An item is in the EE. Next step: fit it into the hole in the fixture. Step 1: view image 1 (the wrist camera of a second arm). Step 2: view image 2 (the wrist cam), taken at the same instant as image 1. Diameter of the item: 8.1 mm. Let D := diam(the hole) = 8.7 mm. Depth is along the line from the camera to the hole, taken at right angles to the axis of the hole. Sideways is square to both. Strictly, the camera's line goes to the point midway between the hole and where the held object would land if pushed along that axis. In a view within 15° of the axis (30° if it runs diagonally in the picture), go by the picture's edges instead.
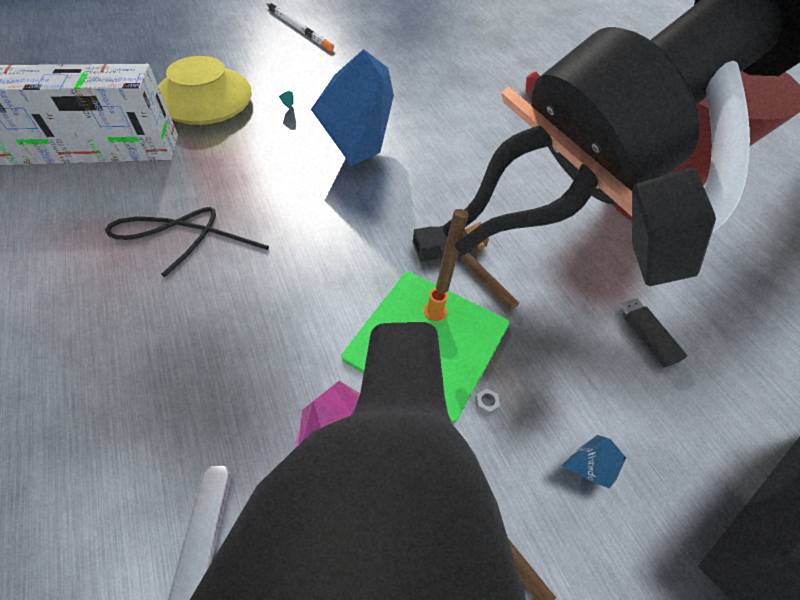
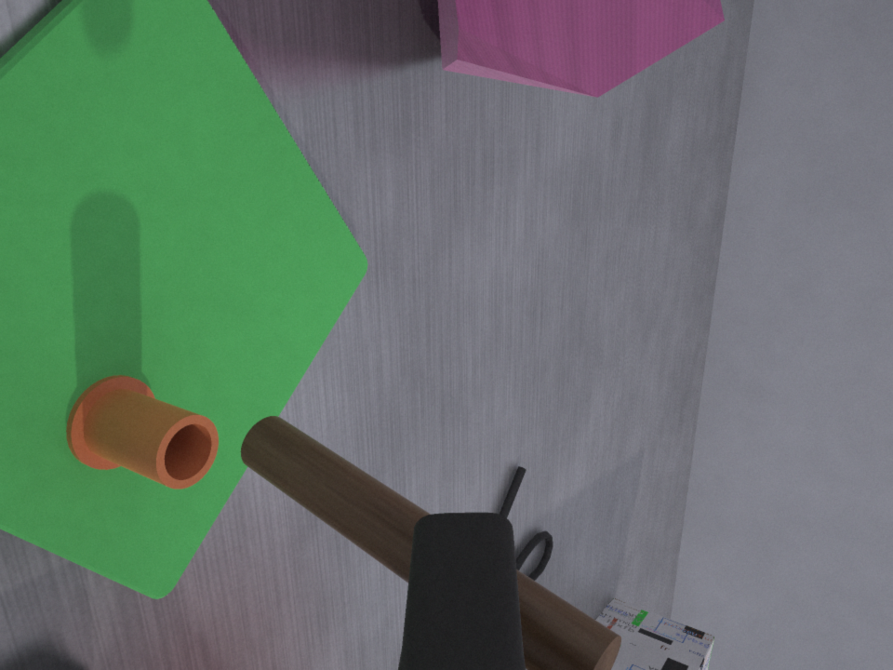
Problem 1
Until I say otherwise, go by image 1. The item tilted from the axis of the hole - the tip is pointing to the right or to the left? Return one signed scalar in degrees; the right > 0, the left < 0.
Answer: -1.5

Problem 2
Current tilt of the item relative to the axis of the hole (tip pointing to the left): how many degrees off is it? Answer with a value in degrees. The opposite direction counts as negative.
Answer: 1.5
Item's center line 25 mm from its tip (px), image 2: (393, 529)

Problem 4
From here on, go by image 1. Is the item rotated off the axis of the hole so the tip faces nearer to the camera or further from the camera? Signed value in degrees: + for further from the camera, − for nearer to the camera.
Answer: -10.7

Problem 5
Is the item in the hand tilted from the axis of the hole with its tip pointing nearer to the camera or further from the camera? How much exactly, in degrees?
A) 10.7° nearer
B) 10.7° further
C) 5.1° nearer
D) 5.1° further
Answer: A
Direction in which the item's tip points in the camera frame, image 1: [-0.11, 0.70, 0.70]

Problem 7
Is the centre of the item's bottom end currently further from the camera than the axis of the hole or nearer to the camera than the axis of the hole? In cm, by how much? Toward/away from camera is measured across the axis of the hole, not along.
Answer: 0.53 cm nearer

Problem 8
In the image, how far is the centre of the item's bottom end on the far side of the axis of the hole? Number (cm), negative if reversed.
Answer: -0.53
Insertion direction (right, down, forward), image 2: [-0.85, -0.19, 0.49]
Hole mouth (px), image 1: (438, 295)
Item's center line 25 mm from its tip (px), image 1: (450, 256)
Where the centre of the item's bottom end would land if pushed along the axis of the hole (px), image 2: (194, 416)
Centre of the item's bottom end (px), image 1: (442, 288)
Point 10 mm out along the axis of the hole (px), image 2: (235, 470)
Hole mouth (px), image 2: (188, 452)
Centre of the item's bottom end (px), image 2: (264, 441)

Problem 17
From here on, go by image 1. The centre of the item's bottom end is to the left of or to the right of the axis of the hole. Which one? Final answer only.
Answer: Right
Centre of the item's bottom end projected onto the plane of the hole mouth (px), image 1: (439, 302)

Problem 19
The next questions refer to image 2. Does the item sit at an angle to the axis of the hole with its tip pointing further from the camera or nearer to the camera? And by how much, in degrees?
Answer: 0.4° further
